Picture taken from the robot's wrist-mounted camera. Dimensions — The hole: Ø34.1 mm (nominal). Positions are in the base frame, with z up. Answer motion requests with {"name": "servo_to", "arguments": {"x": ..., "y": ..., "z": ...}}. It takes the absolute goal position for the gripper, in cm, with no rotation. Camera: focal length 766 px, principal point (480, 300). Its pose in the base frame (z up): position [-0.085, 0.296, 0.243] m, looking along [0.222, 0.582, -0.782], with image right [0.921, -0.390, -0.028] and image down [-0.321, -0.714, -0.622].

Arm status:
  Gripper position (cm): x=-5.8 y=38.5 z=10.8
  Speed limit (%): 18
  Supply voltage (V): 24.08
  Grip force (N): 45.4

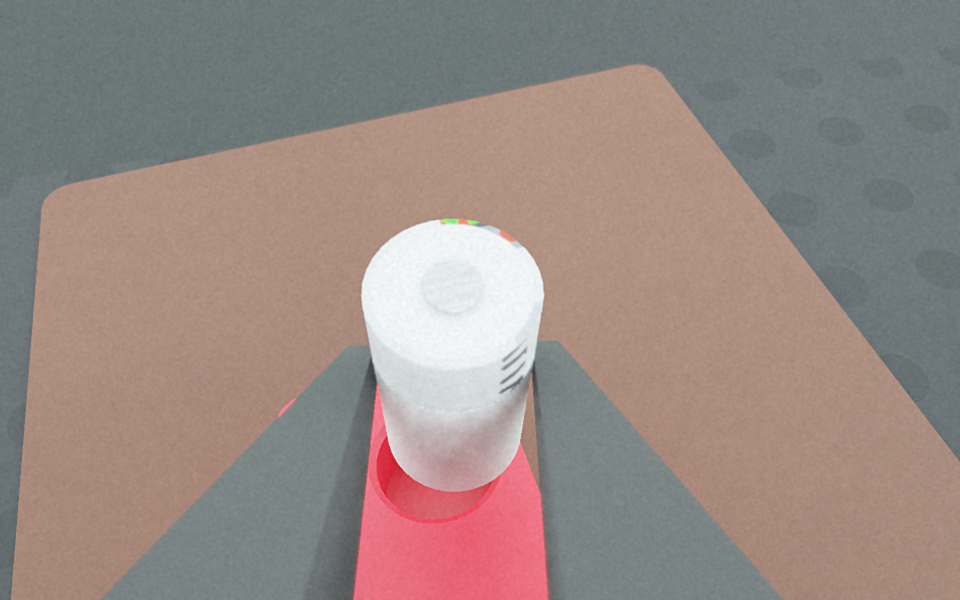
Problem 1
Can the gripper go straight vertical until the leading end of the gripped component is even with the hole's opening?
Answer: {"name": "servo_to", "arguments": {"x": -5.8, "y": 38.5, "z": 8.0}}
